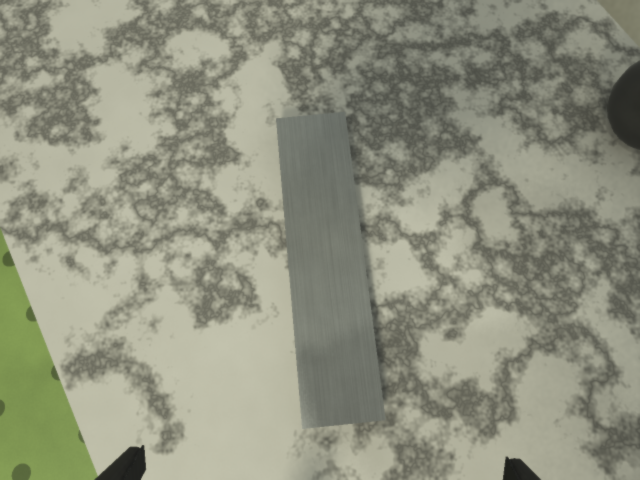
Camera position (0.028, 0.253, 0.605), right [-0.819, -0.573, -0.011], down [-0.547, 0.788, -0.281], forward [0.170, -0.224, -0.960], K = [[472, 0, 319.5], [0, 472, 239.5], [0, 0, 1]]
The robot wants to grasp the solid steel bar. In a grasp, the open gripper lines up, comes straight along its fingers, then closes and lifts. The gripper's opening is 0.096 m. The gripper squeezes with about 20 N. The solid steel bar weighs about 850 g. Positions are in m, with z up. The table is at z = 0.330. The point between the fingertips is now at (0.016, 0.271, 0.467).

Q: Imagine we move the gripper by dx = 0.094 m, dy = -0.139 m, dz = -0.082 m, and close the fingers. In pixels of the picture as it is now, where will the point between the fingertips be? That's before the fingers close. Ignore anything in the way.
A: (327, 92)

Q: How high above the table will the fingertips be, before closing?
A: 0.055 m

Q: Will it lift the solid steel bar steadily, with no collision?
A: No.
